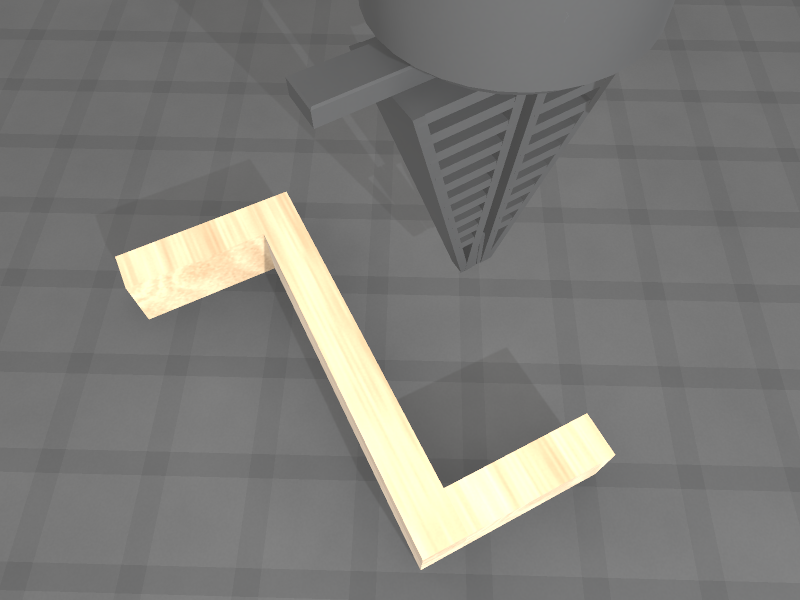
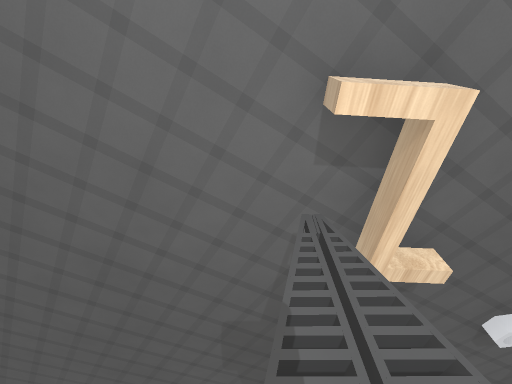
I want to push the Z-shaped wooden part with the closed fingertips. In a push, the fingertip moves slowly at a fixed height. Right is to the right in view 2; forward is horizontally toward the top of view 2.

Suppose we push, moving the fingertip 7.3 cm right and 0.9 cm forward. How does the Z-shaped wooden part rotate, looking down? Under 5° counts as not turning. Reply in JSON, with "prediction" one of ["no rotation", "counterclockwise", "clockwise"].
{"prediction": "counterclockwise"}
